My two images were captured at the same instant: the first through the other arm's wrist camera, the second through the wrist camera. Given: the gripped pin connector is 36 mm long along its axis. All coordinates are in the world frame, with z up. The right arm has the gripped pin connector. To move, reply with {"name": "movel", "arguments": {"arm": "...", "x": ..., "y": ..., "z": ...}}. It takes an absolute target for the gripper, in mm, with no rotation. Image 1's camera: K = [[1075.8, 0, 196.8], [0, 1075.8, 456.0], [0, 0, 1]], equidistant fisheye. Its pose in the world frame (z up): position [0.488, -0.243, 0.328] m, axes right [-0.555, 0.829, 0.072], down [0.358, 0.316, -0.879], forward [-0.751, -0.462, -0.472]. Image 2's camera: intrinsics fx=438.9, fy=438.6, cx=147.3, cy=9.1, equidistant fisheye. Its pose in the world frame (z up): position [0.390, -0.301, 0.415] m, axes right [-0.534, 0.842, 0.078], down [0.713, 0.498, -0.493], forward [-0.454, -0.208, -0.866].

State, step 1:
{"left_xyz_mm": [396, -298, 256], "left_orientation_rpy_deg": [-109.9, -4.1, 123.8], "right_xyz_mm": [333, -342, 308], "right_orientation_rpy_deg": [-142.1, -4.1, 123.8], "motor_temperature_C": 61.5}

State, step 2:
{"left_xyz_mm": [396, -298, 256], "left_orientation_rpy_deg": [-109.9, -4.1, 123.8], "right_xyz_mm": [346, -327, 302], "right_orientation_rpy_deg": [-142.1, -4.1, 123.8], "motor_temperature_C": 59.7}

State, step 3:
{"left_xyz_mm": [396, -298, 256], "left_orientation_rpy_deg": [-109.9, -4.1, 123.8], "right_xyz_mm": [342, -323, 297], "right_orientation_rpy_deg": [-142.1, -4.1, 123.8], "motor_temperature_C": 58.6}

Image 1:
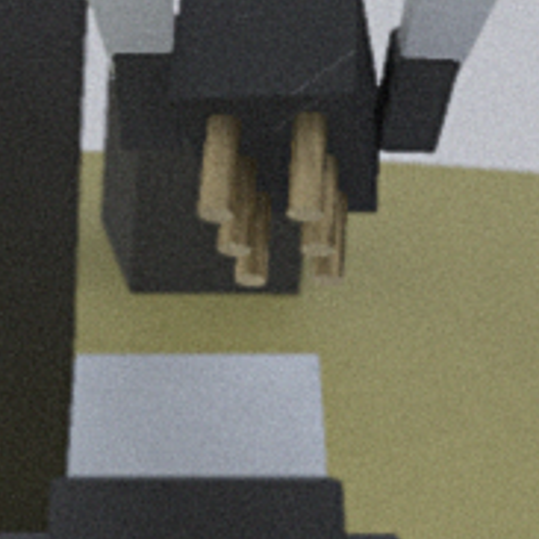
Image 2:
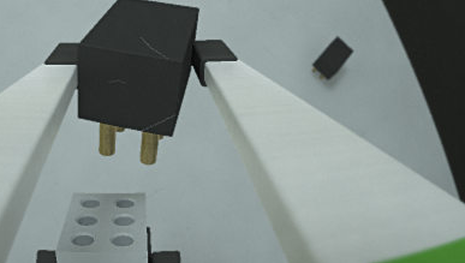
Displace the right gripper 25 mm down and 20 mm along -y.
{"name": "movel", "arguments": {"arm": "right", "x": 342, "y": -343, "z": 272}}

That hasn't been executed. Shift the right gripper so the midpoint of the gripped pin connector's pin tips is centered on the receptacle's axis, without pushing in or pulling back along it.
{"name": "movel", "arguments": {"arm": "right", "x": 348, "y": -332, "z": 297}}
